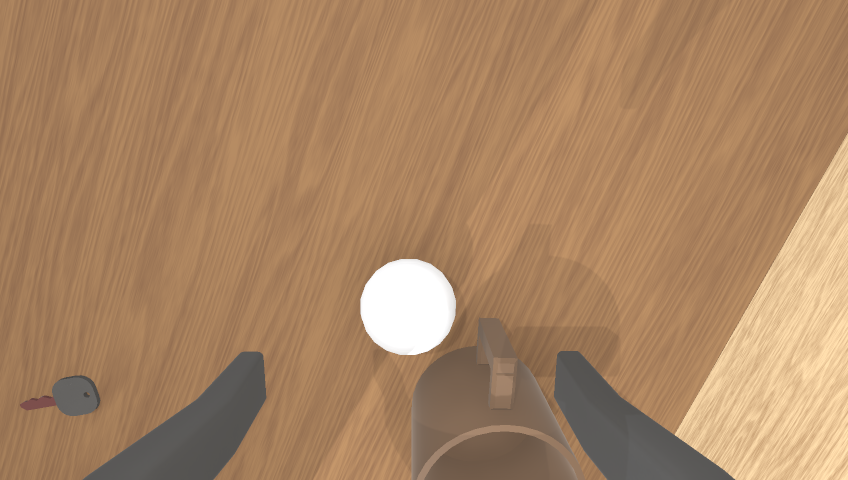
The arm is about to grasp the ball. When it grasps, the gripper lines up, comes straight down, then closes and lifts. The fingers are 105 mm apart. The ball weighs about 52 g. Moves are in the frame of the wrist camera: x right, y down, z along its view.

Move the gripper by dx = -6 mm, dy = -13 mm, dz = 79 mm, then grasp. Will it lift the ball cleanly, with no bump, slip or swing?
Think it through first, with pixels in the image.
Open fingertips: (304, 308) and (502, 308)
Their height above the table: 48 mm
Way in: clear.
The fingers overlap it by 7 mm from their tips.
They meet a corner or a slope.
That's too steep for friction to hold.
Answer: No

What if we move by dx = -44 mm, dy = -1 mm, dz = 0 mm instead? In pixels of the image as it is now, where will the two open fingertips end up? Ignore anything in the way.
(142, 374) and (435, 373)

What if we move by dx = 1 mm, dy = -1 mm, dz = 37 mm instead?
(296, 348) and (533, 348)

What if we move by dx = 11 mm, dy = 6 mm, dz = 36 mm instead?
(319, 366) and (557, 365)

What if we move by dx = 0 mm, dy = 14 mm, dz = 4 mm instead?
(269, 412) and (552, 410)
